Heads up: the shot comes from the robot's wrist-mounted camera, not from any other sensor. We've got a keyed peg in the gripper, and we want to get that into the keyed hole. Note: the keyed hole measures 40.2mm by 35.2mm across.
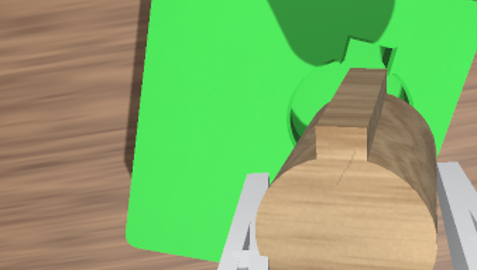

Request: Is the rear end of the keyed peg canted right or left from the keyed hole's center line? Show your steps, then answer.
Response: Leading end at [368, 155]
30 mm back along its center line: [350, 218]
If it were straight, that would be at [387, 224]
The difference has a component of 34.6 px left
At about 5.49 px/mm, that's 34.6 / 5.49 = 6.3 mm
Its rear end leans asin(6.3 / 30) = 12° that way, so its leading end points right
Answer: Left
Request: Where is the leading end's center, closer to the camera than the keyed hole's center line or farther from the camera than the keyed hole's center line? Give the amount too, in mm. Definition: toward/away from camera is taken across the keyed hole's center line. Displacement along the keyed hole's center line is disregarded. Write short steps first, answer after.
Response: Leading end at [368, 155], keyed hole at [350, 119]
Gap along the axis ≈ 32.8 mm
Pushed straight in, it lands at [355, 106]
Its miss has a component of 11.2 px closer to the camera
Scale that way ≈ 3.24 px/mm
Offset = 11.2 / 3.24 = 3.5 mm
Answer: 3.5 mm closer
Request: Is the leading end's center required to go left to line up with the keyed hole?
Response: Yes
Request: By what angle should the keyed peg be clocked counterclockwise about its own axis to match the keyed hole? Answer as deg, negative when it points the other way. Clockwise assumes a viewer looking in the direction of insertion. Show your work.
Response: Across its leading end, its midline runs from [303, 152] to [436, 158]
Matched to the keyed hole, that would run from [305, 135] to [432, 174]
So it's rolled about 16° counterclockwise
Answer: -16
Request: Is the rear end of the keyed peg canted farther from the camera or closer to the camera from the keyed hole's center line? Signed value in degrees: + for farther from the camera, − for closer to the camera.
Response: -5
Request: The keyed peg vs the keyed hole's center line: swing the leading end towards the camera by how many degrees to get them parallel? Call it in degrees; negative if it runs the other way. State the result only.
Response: 5
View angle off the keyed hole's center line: 22 degrees
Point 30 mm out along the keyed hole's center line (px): [361, 165]
